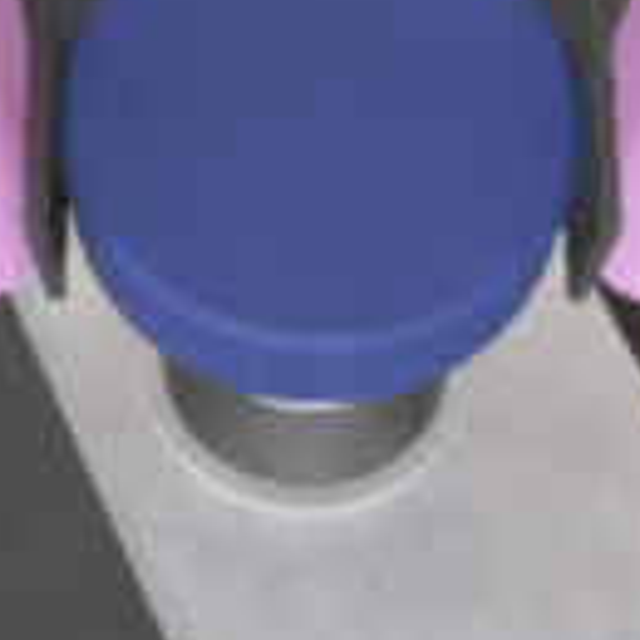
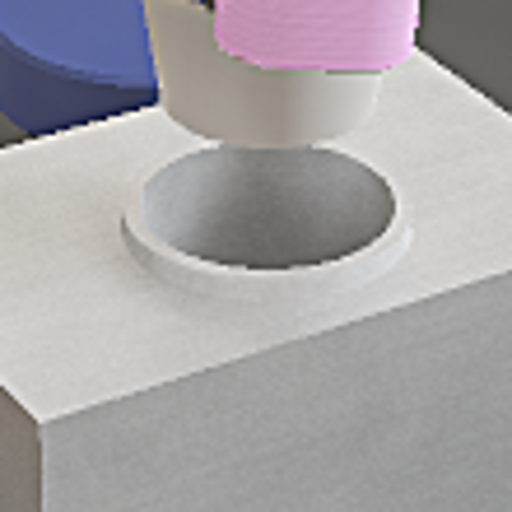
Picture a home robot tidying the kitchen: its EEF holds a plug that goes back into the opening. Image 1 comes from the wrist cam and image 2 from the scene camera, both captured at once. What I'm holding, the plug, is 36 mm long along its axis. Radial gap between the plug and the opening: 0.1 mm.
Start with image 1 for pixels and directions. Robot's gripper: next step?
It's lined up and straight, so guide it straight in.
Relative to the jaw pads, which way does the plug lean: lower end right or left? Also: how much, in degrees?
0°
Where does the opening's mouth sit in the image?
[306, 351]
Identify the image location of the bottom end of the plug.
[310, 291]
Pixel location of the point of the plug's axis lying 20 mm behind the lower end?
[316, 197]
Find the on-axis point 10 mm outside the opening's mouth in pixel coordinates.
[309, 313]
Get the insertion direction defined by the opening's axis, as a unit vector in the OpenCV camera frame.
[-0.07, 0.34, 0.94]
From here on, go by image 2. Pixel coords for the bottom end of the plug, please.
[268, 96]
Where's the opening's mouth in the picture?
[267, 203]
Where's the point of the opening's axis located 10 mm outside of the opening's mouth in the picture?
[268, 134]
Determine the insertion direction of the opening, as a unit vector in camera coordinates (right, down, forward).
[-0.03, 0.86, 0.51]
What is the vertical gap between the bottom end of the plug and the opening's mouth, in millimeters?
15
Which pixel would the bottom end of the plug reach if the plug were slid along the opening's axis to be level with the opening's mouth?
[267, 203]
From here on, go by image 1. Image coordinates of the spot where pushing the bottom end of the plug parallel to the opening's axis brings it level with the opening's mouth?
[306, 351]
